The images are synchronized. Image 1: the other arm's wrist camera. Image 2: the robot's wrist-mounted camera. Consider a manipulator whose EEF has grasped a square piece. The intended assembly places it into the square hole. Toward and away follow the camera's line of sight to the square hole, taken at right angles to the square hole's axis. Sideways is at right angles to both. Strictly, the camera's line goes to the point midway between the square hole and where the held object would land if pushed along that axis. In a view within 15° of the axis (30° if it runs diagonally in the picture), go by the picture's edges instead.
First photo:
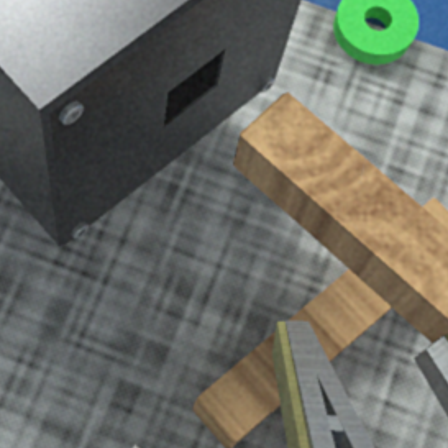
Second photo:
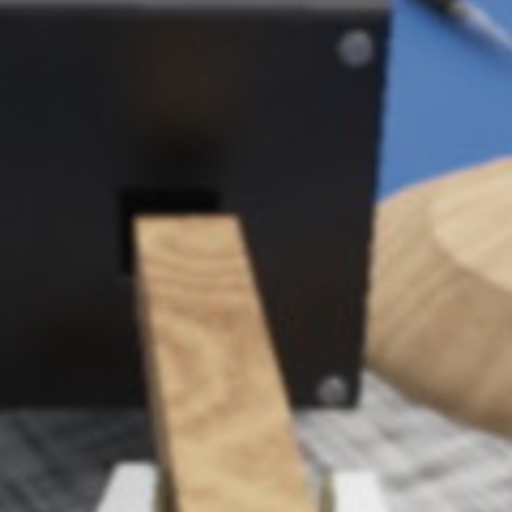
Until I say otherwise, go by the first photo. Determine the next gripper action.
Swing the square piece's back end 4° left, pivoting on its tip. Shift the square piece 4 mm left and 4 mm to the far side. Then slide it straight in.

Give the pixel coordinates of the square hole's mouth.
[193, 89]

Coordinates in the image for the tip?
[257, 127]

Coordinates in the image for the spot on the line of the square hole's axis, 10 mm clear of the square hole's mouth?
[224, 120]

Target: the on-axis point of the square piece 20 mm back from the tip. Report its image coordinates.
[327, 189]

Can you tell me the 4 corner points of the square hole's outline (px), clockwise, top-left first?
[169, 92], [224, 50], [216, 86], [165, 125]

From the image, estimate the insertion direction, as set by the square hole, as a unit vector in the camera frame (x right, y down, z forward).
[-0.65, -0.73, 0.22]

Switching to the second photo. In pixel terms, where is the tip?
[185, 260]

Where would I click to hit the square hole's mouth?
[169, 235]

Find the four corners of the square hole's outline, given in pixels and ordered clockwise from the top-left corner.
[118, 191], [219, 191], [217, 278], [120, 278]

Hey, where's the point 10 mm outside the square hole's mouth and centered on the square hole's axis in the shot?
[169, 266]

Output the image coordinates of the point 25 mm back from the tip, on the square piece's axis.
[202, 345]

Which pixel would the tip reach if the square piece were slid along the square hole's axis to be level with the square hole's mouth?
[183, 207]

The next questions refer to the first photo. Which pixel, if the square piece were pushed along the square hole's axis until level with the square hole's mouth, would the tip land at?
[203, 71]
